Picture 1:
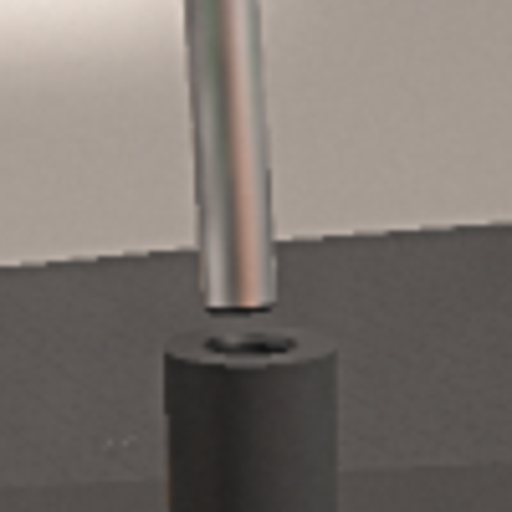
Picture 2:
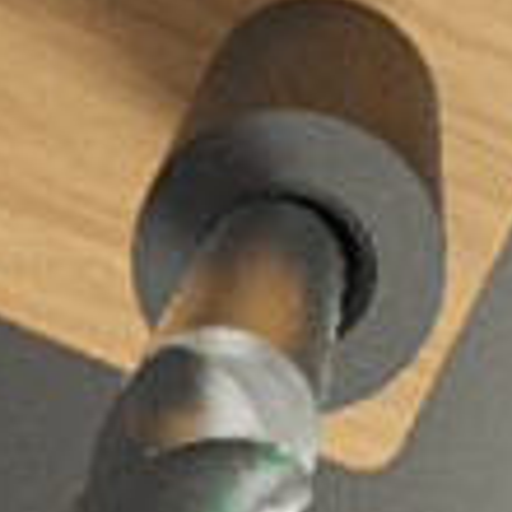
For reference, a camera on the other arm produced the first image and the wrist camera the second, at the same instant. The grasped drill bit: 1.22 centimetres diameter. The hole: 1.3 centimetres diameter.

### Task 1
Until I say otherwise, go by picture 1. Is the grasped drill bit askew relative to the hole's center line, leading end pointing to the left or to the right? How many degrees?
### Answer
Right, 2°

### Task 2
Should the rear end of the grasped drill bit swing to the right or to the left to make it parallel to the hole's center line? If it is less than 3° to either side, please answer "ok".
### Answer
ok

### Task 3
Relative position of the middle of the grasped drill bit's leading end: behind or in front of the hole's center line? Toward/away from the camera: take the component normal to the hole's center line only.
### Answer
Behind

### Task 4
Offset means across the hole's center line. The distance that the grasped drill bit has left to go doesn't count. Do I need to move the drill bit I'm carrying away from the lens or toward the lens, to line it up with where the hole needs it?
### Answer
I need to move it toward the lens.

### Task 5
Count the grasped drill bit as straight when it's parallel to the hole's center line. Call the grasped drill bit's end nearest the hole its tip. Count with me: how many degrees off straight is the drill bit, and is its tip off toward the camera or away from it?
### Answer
7 degrees, toward the camera.

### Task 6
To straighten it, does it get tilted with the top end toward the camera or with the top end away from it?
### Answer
Top toward

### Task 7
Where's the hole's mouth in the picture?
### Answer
[250, 344]

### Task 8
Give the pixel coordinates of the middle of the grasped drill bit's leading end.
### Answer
[240, 311]

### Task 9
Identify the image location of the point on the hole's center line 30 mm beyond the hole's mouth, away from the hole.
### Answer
[246, 160]

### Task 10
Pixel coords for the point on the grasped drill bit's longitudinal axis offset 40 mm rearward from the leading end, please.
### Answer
[225, 63]

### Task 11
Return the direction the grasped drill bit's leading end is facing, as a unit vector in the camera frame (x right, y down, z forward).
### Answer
[0.07, 0.96, 0.27]

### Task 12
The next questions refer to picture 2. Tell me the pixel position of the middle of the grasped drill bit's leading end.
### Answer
[272, 269]

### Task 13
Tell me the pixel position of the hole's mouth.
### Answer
[288, 269]

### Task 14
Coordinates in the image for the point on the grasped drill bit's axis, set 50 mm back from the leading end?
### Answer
[222, 413]

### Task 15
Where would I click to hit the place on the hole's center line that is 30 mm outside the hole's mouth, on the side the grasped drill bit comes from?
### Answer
[264, 388]

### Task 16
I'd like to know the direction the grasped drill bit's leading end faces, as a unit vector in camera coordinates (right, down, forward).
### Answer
[-0.01, -0.34, 0.94]

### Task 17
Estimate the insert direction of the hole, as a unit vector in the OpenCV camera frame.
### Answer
[0.00, -0.45, 0.89]

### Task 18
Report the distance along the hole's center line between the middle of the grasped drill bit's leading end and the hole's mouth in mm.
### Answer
5 mm

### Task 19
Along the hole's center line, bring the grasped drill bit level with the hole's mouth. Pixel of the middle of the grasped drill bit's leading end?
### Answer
[276, 252]

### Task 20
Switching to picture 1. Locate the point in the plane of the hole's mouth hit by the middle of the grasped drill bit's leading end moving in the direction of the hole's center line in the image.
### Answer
[240, 343]
